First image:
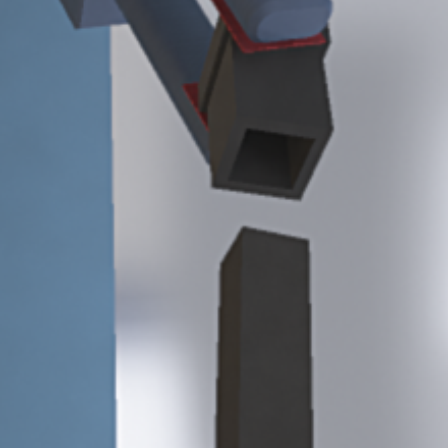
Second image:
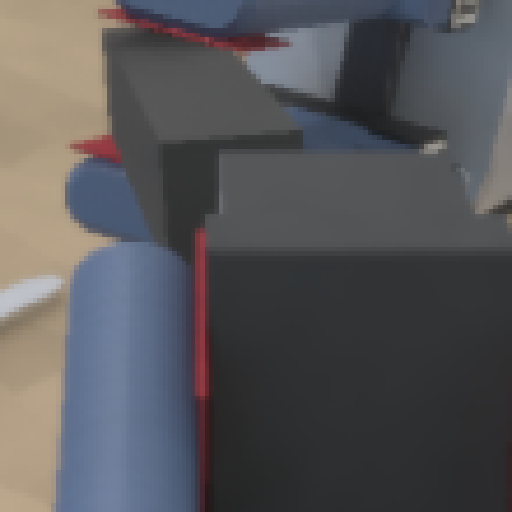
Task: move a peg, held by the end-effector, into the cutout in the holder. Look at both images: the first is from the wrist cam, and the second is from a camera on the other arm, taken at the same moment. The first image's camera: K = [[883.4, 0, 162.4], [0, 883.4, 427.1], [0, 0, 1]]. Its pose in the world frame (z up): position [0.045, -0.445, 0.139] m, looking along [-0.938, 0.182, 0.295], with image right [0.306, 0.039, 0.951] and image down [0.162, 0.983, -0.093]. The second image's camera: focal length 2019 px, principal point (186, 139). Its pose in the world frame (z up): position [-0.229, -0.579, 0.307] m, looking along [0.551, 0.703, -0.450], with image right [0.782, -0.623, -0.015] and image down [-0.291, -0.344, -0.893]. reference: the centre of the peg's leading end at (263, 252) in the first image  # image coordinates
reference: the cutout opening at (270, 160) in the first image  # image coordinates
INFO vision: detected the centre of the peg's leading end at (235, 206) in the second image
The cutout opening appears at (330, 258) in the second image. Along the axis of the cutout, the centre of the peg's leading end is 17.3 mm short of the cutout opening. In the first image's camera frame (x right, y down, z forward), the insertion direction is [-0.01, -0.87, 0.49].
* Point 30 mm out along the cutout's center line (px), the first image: (281, 277)
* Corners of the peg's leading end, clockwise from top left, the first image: (242, 225), (309, 239), (282, 276), (219, 264)
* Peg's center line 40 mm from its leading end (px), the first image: (262, 437)
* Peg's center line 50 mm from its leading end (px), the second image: (175, 105)
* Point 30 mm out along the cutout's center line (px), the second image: (309, 170)
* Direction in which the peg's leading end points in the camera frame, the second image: [0.12, 0.21, -0.97]
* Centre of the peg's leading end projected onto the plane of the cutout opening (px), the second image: (240, 260)
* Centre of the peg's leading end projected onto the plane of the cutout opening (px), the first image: (258, 188)

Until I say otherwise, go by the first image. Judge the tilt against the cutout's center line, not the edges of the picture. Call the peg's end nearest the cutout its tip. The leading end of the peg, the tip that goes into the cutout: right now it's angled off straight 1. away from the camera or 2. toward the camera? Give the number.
2

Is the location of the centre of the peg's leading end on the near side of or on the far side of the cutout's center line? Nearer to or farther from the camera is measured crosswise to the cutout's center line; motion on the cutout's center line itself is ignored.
Far side

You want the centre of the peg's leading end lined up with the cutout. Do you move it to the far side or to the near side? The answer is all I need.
Near side

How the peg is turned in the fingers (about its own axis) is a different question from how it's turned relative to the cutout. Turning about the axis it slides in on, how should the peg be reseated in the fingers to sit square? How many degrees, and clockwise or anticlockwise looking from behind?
15.9 degrees anticlockwise

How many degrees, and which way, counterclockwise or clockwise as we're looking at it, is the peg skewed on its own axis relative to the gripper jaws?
15.9 degrees clockwise

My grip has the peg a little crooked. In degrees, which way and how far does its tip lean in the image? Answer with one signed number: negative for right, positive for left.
-4.3°

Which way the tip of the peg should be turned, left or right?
It should be turned to the left.
